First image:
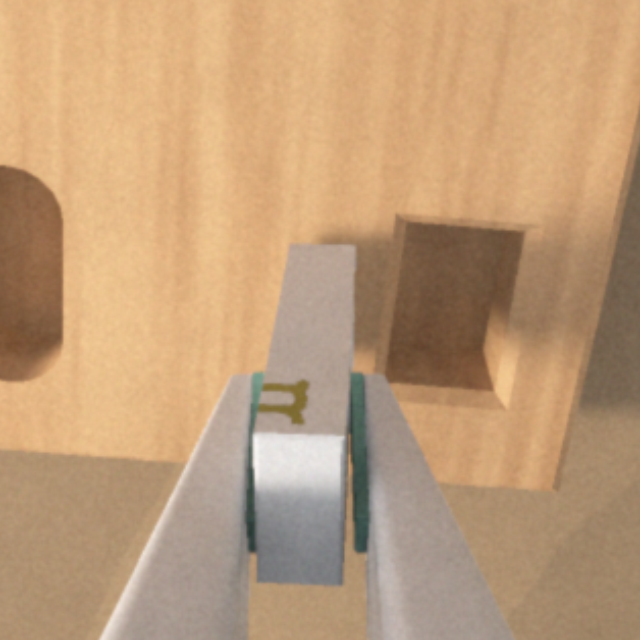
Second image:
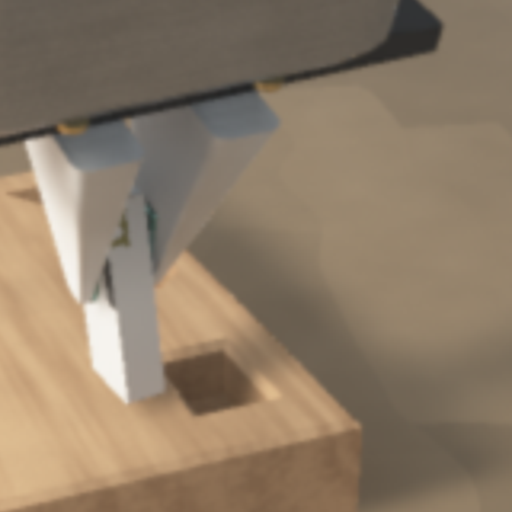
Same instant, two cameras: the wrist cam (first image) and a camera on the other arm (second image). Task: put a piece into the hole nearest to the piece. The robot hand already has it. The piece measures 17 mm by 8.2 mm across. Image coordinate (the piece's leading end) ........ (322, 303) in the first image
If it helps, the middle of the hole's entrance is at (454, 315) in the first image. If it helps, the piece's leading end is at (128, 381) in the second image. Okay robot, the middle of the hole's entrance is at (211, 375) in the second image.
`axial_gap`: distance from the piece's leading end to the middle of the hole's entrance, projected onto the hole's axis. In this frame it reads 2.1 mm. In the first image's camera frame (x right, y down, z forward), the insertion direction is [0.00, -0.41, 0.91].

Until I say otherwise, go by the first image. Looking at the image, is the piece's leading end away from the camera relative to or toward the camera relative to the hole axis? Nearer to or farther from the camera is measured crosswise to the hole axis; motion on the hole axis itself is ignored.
Toward
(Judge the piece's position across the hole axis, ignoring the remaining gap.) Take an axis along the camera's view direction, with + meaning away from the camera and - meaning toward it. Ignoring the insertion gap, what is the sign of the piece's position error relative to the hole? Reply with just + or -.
-
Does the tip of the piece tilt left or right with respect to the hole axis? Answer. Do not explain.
Right
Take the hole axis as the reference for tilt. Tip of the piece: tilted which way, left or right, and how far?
3.4° to the right
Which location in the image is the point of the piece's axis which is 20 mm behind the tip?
(313, 385)
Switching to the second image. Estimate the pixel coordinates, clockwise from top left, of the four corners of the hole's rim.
(156, 357), (223, 342), (270, 394), (198, 411)
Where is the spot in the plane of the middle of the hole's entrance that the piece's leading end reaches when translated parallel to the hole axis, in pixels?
(129, 390)
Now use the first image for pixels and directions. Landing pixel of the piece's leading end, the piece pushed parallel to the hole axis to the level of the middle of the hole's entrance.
(322, 296)
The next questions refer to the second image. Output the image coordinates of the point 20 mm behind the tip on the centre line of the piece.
(117, 292)
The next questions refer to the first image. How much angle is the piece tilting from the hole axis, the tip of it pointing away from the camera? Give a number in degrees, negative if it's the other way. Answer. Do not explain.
1.2
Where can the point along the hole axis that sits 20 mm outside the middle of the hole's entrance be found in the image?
(475, 399)
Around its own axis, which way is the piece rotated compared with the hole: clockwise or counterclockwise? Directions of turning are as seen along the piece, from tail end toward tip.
Counterclockwise
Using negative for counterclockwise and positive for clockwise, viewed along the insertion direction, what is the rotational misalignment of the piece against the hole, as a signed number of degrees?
-5.3°
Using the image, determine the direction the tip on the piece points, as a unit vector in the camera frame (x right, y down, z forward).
[0.06, -0.40, 0.91]
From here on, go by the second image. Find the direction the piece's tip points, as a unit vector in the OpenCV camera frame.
[0.15, 0.81, 0.56]
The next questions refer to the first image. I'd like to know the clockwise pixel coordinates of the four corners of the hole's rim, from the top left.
(407, 226), (528, 237), (496, 398), (384, 389)
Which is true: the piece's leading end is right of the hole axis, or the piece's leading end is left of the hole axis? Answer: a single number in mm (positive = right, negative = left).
-17
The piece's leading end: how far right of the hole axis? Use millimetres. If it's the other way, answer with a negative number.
-17
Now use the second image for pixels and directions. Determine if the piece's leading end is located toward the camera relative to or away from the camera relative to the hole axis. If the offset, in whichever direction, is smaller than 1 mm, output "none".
Toward
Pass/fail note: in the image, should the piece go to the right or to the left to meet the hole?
To the right
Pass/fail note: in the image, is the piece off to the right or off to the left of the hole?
Off to the left
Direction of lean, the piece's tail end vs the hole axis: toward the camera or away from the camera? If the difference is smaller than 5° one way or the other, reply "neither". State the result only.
neither
